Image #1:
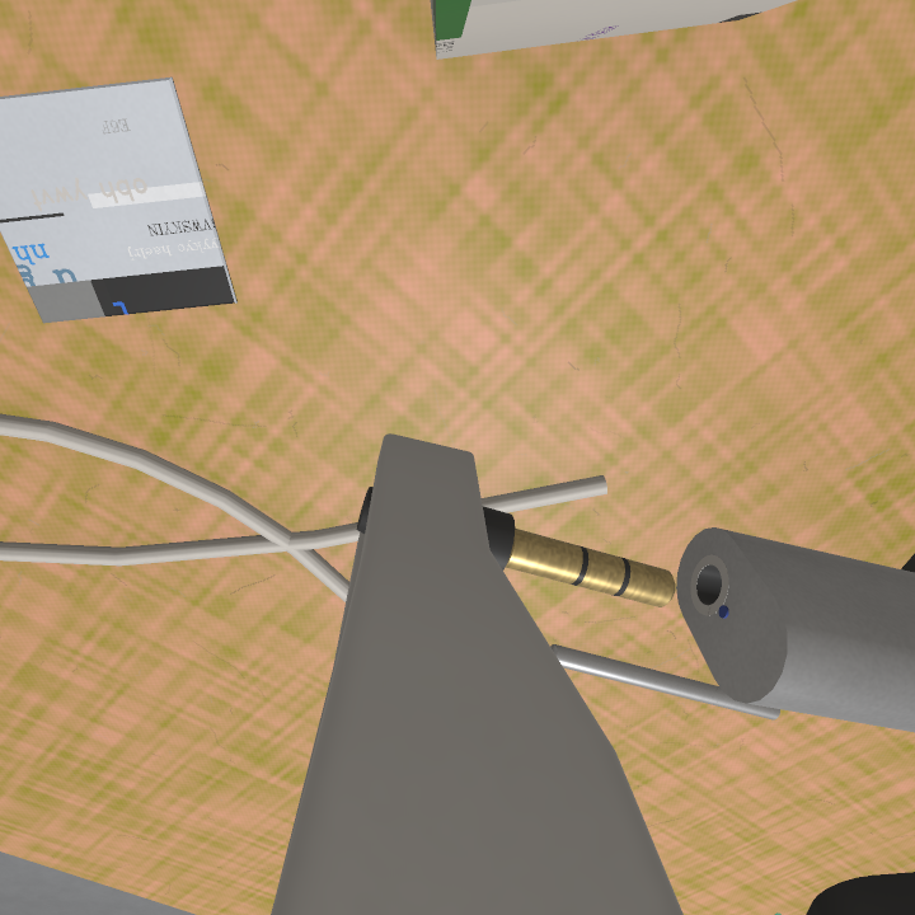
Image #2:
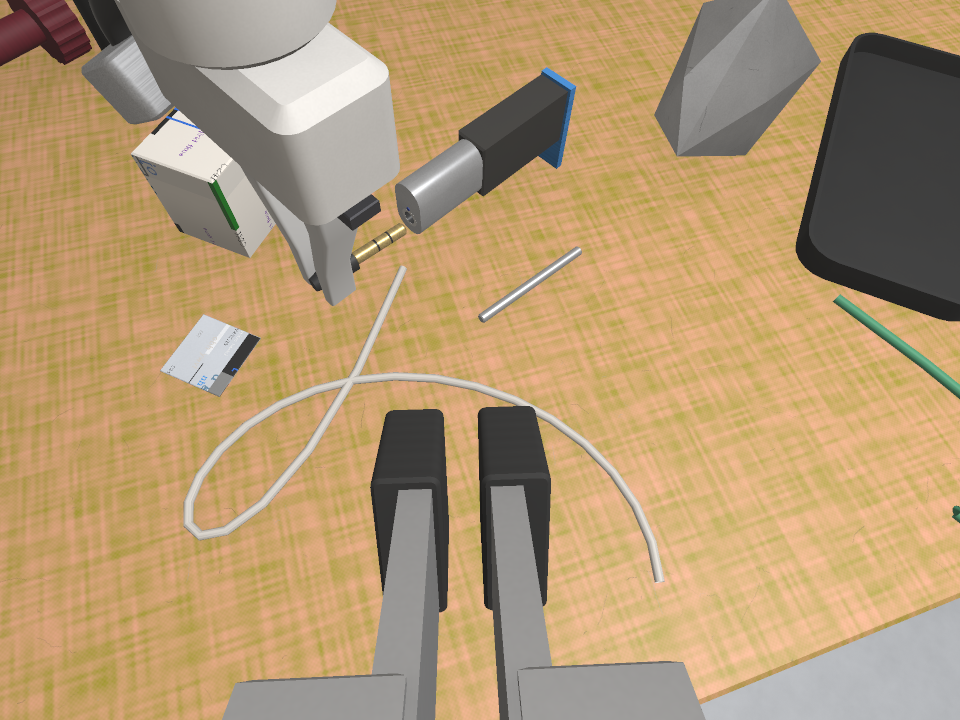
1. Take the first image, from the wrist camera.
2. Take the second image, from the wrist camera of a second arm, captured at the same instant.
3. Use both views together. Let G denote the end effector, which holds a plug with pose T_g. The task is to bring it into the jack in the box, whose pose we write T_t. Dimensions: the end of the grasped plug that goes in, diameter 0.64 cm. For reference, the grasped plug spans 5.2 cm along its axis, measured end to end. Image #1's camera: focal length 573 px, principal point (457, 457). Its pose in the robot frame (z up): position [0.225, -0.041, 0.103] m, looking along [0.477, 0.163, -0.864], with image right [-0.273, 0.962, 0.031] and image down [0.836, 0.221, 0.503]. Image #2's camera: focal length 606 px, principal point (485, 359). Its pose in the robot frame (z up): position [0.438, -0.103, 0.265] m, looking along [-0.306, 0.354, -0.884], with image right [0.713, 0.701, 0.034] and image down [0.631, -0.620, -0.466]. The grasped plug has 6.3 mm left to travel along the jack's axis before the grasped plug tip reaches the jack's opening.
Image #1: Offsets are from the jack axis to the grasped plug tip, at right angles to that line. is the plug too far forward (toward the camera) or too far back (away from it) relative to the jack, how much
too far back, 1.8 mm
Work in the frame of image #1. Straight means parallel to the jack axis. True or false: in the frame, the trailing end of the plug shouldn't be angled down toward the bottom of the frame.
False
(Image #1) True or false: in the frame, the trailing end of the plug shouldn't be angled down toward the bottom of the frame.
False
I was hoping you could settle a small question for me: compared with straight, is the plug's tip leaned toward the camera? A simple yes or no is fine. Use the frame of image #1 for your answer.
No
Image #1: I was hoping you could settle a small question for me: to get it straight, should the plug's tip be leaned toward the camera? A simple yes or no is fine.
Yes
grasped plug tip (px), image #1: (667, 589)
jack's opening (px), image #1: (708, 584)
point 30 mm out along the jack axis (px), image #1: (540, 549)
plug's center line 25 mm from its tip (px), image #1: (530, 553)
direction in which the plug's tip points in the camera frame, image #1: [0.94, 0.28, 0.20]
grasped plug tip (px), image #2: (403, 227)
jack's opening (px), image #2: (409, 217)
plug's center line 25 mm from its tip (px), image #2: (361, 254)
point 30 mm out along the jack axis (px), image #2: (362, 251)
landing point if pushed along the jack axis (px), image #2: (413, 221)
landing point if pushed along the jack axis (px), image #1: (700, 596)
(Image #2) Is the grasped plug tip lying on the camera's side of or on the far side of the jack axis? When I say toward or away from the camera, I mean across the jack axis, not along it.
camera's side
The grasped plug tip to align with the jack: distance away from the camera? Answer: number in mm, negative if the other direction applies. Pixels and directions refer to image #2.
1.5
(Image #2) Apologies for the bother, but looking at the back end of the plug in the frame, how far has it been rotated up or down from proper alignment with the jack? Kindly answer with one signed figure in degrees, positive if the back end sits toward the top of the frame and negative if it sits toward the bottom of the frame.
+3°
